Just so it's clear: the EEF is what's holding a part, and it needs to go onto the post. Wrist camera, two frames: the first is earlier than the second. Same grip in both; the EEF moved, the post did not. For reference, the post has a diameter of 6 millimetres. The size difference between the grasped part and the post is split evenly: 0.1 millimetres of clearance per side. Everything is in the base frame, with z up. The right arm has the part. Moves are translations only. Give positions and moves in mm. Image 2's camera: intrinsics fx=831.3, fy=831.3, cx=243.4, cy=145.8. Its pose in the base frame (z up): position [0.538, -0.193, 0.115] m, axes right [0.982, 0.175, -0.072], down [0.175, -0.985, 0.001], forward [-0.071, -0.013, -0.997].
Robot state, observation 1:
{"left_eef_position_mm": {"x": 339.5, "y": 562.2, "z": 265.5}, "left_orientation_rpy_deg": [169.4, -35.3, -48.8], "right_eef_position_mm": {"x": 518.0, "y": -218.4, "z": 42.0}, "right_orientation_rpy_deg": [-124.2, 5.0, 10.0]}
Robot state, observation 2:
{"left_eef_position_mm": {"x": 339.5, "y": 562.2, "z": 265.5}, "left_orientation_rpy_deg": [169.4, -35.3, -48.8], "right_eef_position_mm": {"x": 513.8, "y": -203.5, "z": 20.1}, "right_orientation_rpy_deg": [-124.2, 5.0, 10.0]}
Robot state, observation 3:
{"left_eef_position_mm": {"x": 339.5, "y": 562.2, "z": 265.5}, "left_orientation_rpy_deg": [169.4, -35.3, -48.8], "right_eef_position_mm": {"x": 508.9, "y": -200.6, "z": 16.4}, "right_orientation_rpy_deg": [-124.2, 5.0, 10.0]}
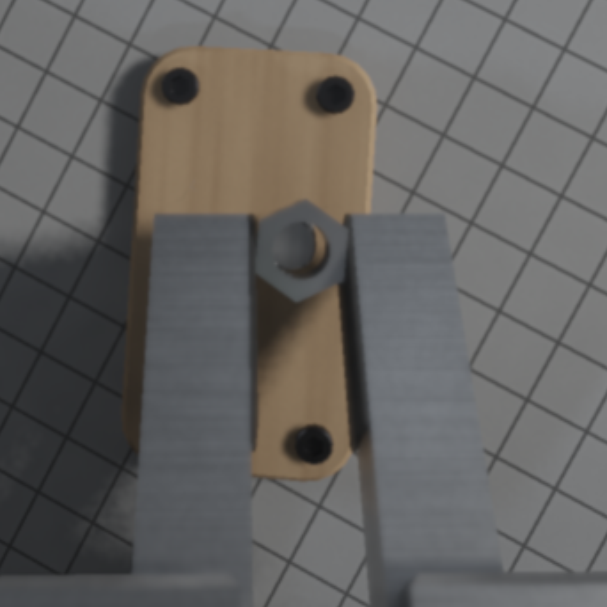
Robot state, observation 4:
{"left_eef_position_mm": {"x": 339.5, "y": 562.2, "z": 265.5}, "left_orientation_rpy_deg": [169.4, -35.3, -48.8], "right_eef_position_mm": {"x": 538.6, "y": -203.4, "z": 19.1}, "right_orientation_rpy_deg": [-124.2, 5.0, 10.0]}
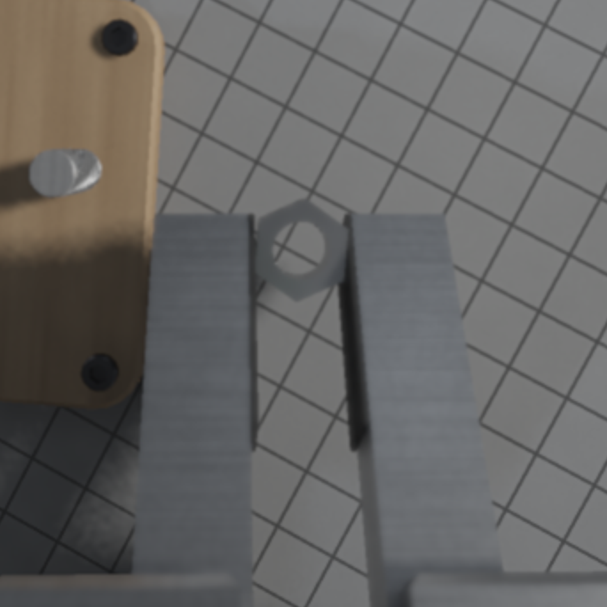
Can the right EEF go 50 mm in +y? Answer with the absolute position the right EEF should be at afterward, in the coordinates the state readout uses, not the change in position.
{"x": 538.6, "y": -153.4, "z": 19.1}
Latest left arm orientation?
[169.4, -35.3, -48.8]
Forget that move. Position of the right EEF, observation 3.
{"x": 508.9, "y": -200.6, "z": 16.4}
